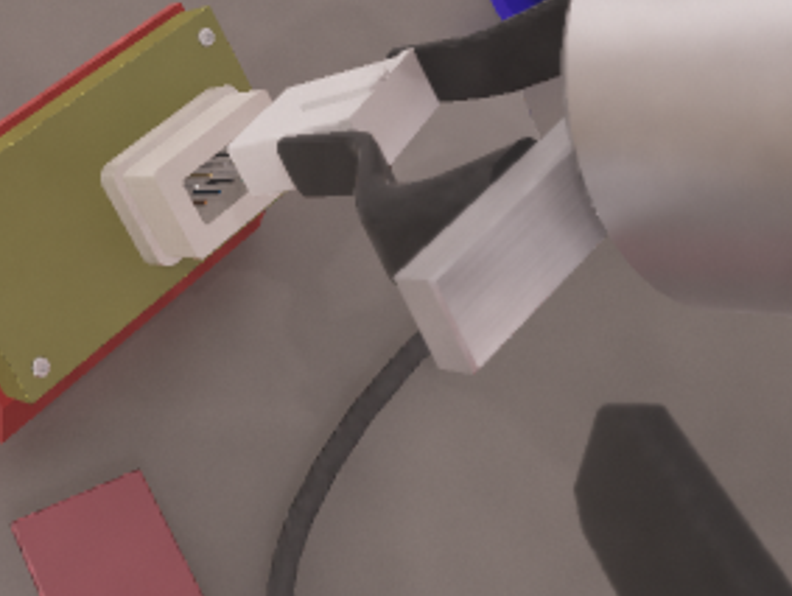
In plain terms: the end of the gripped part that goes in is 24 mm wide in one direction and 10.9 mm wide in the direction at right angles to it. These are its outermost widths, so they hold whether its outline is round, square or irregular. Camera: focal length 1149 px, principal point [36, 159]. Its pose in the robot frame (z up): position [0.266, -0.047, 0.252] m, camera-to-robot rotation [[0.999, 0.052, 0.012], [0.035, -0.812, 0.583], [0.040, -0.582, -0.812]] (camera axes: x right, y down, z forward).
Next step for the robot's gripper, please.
Tilt the gripped part's rear end 8° down in the image and 12° toward the camera, pivoting on its leading end. Move the gripped part 5.6 mm down in the image and 9.9 mm away from the camera. Then slide it straight in.
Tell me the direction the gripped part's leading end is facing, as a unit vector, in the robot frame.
[-0.61, 0.27, -0.75]
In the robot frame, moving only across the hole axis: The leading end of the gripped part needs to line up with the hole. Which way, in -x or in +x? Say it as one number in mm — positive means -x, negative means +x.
-9.4
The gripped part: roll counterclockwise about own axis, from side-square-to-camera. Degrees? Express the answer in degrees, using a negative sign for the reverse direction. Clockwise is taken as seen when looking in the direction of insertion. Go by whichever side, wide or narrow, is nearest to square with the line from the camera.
21
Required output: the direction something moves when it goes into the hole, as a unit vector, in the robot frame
[-0.46, 0.47, -0.76]
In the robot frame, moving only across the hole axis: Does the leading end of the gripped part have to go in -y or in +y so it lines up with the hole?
-y
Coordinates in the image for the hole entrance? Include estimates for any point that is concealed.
[233, 172]
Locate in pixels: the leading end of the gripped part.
[270, 141]
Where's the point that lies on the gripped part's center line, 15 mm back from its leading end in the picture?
[336, 125]
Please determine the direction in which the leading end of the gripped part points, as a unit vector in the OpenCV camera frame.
[-0.63, 0.18, 0.76]
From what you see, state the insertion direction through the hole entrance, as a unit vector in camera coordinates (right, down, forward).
[-0.47, 0.04, 0.88]
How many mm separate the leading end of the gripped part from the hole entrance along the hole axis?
24.6 mm
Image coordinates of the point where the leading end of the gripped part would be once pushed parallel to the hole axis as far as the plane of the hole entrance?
[192, 147]
